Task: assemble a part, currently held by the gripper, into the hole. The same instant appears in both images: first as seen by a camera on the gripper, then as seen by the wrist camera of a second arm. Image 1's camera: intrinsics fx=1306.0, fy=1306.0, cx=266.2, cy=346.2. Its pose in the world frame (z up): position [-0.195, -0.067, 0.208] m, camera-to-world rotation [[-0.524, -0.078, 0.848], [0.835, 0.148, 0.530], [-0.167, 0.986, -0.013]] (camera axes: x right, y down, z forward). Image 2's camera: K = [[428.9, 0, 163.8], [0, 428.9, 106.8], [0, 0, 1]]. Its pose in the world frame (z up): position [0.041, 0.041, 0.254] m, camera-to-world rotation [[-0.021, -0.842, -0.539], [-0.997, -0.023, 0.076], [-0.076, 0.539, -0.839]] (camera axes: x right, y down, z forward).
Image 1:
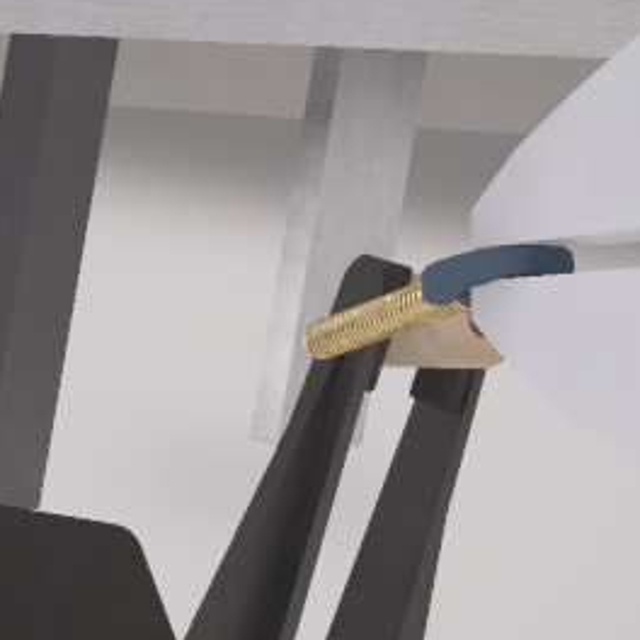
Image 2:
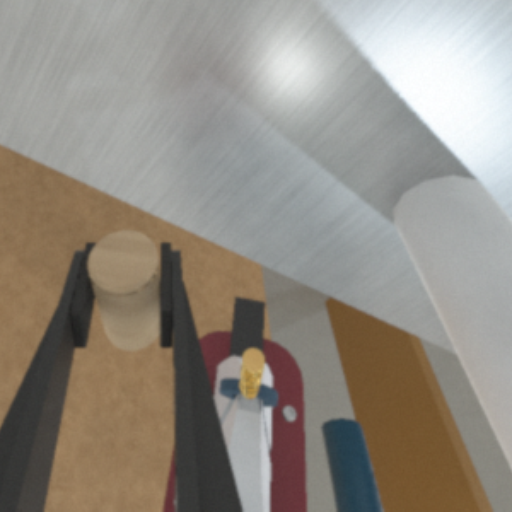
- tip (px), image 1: (318, 341)
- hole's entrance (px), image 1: (483, 318)
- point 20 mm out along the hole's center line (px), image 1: (587, 315)
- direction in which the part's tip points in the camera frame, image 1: [-0.49, 0.18, 0.85]
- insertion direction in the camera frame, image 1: [-0.52, 0.00, 0.86]
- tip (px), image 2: (253, 360)
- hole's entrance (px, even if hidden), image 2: (133, 319)
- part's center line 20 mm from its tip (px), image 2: (250, 380)
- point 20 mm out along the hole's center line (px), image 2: (140, 357)
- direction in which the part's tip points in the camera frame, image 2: [-0.11, -0.68, -0.73]
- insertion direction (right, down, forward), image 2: [-0.05, -0.80, -0.60]
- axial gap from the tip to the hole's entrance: 0.6 mm
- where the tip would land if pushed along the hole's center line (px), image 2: (253, 359)
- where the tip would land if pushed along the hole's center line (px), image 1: (316, 341)

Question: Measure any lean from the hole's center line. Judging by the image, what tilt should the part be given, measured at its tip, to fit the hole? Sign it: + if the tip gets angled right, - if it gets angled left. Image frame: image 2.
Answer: 3.3°

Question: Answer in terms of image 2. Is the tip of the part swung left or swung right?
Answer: It's swung left.

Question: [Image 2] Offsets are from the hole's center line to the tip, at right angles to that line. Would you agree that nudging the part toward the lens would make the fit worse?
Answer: Yes

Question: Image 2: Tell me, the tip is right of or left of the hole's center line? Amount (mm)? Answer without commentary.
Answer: 26.9 mm right

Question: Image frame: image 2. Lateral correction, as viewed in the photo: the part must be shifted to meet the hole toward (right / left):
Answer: Left

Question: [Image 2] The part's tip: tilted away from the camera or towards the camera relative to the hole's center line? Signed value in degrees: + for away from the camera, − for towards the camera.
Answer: -10.2

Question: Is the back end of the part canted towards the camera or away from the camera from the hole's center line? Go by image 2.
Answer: away

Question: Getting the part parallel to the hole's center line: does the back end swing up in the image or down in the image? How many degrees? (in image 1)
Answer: 10.7° down

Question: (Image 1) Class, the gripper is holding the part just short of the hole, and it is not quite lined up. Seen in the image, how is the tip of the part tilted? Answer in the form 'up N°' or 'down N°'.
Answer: down 10.7°
